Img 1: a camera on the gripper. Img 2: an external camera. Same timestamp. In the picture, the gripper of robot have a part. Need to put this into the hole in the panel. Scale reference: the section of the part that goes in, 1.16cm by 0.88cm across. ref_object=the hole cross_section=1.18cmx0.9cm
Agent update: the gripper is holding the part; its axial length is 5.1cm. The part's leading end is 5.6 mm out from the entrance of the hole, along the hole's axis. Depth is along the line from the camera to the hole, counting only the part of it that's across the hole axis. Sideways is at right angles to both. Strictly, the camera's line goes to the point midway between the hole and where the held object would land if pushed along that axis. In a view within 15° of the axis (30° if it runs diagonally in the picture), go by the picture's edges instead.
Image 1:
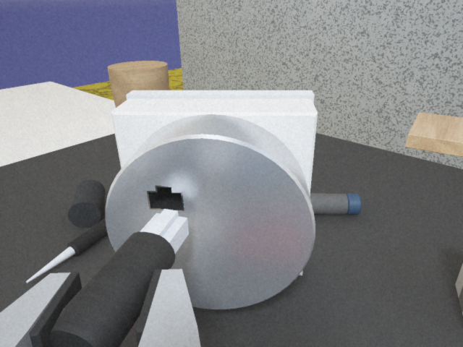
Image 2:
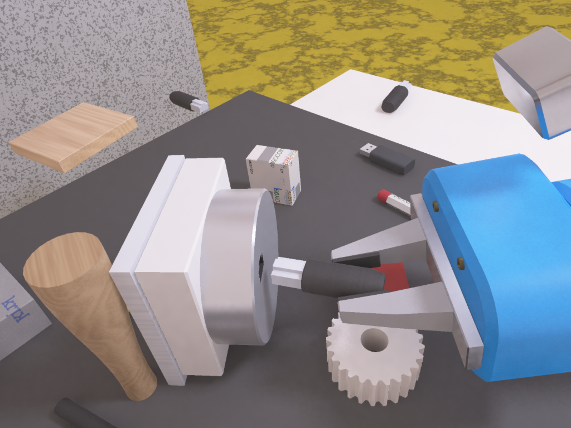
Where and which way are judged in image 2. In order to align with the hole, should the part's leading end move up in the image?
yes

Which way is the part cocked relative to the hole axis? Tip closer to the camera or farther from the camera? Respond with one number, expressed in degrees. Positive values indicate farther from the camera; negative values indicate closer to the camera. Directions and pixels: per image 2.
8

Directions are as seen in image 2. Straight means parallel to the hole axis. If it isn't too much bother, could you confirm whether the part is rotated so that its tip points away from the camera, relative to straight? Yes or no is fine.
Yes

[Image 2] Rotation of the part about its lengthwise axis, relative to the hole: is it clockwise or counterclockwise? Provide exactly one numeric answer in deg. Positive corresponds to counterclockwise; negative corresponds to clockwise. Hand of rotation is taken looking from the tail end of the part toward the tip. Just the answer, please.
0

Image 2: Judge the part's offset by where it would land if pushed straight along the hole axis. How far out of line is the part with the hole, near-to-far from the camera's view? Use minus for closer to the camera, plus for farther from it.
+6.5 mm

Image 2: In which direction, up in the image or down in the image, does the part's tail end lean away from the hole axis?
down

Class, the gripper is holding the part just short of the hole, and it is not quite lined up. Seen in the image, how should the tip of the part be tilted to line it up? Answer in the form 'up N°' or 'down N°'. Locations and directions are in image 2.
down 9°
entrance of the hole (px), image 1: (165, 200)
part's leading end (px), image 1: (172, 222)
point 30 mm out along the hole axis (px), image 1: (138, 256)
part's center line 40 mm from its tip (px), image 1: (103, 311)
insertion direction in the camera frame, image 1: [0.08, -0.45, 0.89]
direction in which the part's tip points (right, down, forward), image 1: [0.29, -0.43, 0.86]
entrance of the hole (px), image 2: (261, 267)
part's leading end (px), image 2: (274, 270)
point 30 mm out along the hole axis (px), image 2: (326, 267)
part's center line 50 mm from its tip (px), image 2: (381, 287)
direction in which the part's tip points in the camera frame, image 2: [-0.95, -0.13, 0.27]
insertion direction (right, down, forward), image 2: [-0.99, 0.01, 0.12]
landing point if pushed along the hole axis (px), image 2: (263, 270)
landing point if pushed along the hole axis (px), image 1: (176, 214)

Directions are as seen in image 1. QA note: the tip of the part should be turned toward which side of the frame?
Left

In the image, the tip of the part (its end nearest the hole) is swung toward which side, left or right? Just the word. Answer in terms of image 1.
right
